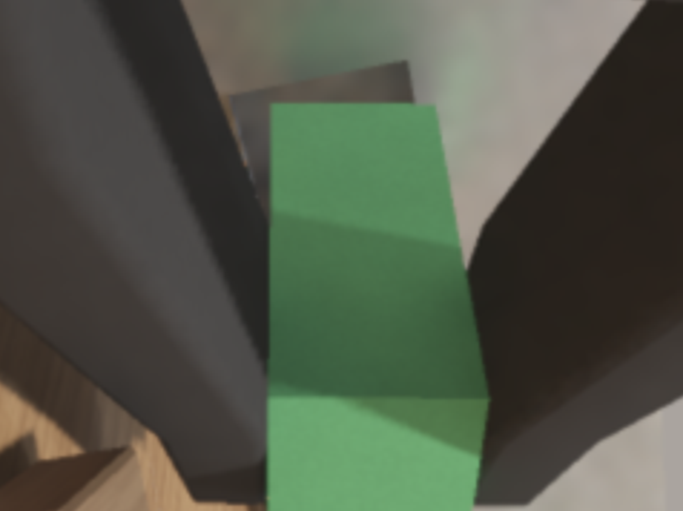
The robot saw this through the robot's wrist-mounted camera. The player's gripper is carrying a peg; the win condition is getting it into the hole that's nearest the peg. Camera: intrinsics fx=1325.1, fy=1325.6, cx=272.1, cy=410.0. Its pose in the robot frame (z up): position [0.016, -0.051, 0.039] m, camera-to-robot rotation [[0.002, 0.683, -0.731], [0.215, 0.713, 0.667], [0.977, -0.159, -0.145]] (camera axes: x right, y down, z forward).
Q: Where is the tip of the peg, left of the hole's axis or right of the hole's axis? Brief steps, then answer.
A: Tip at [350, 174], hole at [334, 156]
Gap along the axis ≈ 5.3 mm
Pushed straight in, it lands at [348, 153]
Its miss has a component of 14.4 px right
Scale that way ≈ 7.54 px/mm
Offset = 14.4 / 7.54 = 1.9 mm
=> Right
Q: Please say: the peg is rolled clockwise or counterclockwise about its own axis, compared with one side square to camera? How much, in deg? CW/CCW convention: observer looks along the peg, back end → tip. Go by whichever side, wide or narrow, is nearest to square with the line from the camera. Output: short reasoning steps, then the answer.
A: Across its tip, its midline runs from [271, 174] to [428, 175]
Square to the camera, that would run from [271, 181] to [428, 167]
So it's rolled about 6° clockwise
=> Clockwise, 6 degrees
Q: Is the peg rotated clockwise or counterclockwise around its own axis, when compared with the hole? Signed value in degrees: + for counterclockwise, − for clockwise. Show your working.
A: Across its tip, its midline runs from [271, 174] to [428, 175]
Matched to the hole, that would run from [273, 189] to [428, 160]
So it's rolled about 13° clockwise
=> -13
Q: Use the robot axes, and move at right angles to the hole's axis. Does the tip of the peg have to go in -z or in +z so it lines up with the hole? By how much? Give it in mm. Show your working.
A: Move right ≈ -1.9 mm, along [0.00, 0.12, 0.99]
Move away from the camera ≈ 0.2 mm, along [0.03, 0.99, -0.12]
z: -1.9 × 0.99 + 0.2 × -0.12 = -1.9 mm
=> -z, 1.9 mm
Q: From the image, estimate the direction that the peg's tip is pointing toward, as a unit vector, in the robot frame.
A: [-1.00, 0.03, 0.00]
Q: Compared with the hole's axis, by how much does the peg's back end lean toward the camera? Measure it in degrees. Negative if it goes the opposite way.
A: 0
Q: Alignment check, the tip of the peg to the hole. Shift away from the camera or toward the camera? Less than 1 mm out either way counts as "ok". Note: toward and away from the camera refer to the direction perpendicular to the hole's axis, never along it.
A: ok
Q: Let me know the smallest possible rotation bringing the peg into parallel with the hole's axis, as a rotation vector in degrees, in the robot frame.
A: [0, 0, 0]
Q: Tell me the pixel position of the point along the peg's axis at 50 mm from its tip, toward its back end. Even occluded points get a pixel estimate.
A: [369, 433]
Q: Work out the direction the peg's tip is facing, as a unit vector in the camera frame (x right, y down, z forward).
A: [0.00, -0.66, 0.75]
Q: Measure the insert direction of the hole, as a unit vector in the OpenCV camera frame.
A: [0.00, -0.66, 0.75]
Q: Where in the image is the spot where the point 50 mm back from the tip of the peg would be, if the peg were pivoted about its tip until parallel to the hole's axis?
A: [369, 433]
